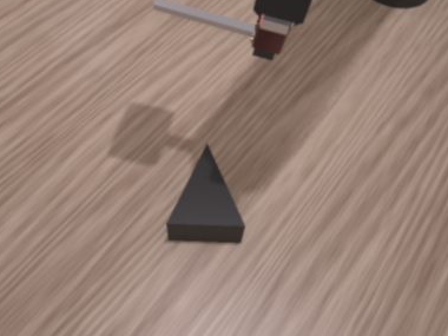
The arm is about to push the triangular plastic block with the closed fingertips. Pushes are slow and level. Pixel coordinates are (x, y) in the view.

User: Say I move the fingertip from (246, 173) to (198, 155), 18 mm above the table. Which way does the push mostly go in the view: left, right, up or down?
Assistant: left

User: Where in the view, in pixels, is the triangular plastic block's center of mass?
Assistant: (205, 205)

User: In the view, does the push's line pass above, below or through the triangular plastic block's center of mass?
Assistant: Above it

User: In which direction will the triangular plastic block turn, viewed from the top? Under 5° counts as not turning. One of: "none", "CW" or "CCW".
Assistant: CCW
